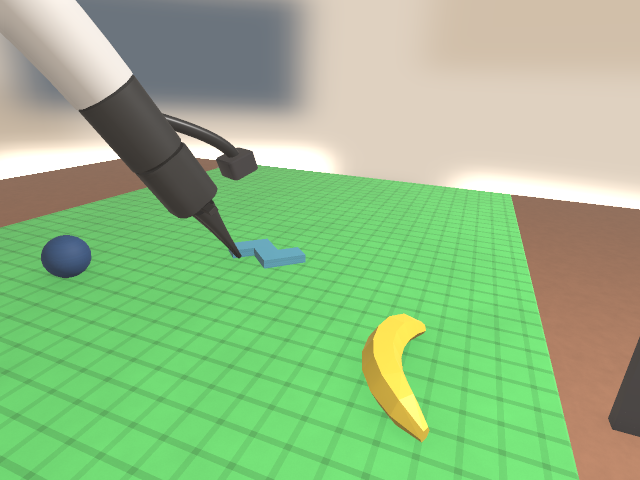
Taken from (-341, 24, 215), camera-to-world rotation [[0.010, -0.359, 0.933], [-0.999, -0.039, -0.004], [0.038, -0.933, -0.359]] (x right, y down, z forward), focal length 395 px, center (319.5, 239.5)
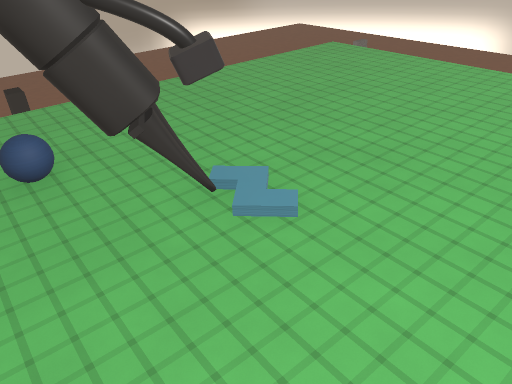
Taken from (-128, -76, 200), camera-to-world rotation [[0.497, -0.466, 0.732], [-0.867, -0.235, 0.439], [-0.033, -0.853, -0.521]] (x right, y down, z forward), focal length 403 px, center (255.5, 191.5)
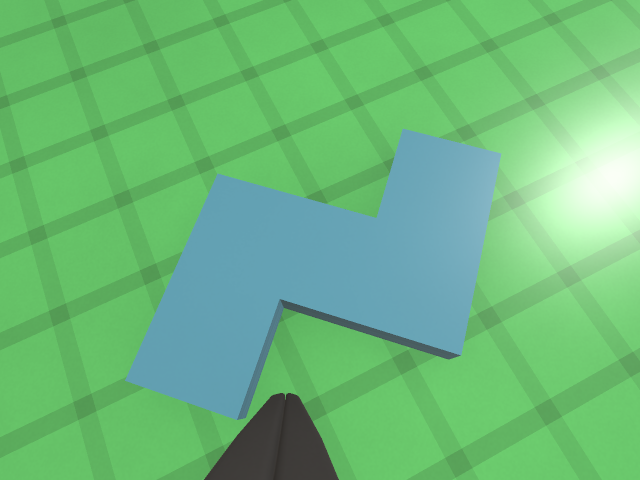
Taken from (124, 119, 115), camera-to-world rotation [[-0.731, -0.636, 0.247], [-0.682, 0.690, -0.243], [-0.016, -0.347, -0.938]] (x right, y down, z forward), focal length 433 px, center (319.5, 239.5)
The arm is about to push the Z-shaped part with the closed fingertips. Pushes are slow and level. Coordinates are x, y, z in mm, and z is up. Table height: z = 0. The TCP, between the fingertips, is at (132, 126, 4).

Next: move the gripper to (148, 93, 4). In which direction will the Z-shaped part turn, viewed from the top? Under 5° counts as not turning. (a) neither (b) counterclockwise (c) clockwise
a
